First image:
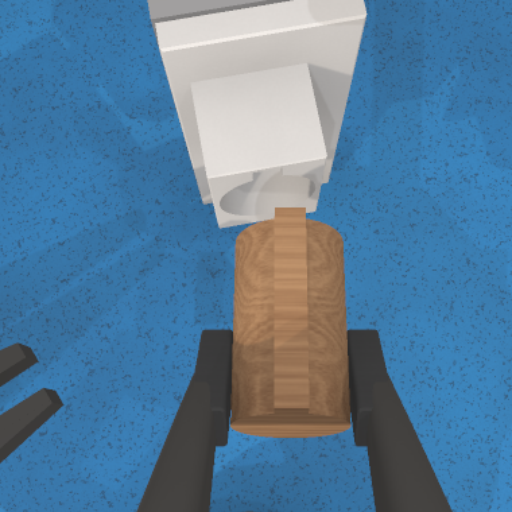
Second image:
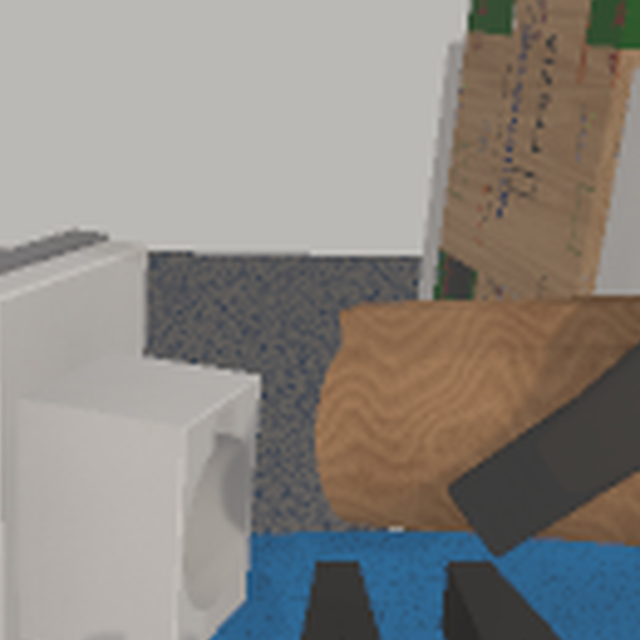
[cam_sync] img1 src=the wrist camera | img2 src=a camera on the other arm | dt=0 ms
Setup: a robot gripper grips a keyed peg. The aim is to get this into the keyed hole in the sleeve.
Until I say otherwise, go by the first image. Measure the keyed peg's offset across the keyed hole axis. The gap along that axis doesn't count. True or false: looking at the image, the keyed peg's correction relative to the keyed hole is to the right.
False
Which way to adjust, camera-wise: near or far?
Far.
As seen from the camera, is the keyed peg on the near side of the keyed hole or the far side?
near
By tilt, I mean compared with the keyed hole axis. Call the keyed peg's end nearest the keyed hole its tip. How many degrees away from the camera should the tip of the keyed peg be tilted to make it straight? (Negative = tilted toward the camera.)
-12°
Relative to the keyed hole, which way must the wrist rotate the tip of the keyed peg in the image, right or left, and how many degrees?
Left, 10 degrees
